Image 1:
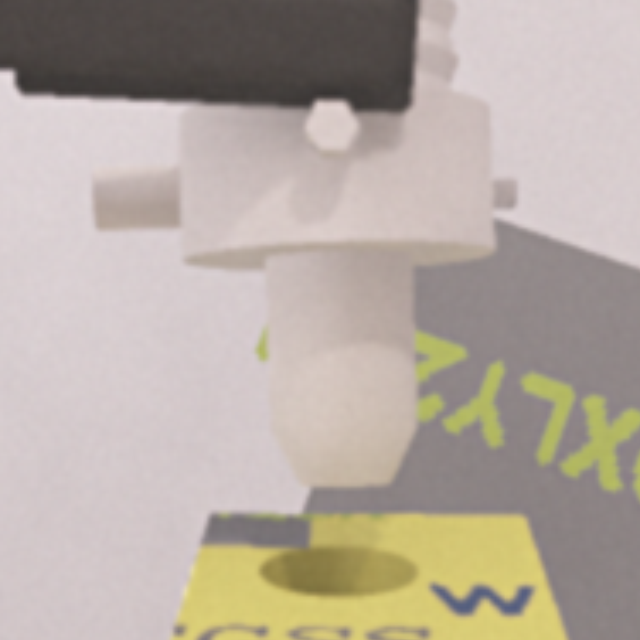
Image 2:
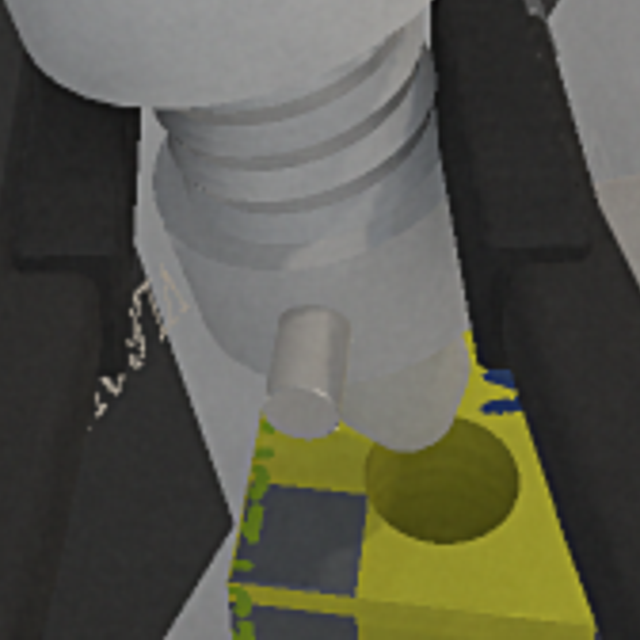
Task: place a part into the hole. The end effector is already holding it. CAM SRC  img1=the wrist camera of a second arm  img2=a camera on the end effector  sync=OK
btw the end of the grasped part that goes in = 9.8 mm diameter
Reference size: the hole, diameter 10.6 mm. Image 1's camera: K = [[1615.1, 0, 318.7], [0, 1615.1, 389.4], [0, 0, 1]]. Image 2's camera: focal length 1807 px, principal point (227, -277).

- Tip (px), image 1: (345, 484)
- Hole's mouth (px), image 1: (338, 570)
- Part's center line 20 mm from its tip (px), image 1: (336, 185)
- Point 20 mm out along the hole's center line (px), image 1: (341, 270)
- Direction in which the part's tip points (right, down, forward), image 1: [0.03, 1.00, -0.01]
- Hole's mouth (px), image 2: (441, 476)
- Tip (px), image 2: (411, 413)
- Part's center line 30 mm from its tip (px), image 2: (291, 74)
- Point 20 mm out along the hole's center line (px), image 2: (440, 257)
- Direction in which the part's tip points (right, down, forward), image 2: [0.29, 0.85, 0.44]
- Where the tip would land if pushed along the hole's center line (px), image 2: (412, 468)
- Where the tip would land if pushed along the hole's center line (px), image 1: (345, 560)

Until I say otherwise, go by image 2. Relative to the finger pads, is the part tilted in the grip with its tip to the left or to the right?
Right

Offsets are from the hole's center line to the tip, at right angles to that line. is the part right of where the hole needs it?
no

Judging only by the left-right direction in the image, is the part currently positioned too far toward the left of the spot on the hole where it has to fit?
Yes

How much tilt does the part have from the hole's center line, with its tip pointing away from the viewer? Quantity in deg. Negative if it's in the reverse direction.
1

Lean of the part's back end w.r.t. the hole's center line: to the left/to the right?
Left

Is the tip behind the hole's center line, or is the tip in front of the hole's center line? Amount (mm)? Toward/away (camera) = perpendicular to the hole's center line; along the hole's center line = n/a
Behind, 0.6 mm

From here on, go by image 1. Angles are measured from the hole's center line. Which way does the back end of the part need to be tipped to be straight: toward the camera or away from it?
The back end needs to be tipped toward the camera.

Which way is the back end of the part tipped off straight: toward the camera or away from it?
The back end is tipped away from the camera.
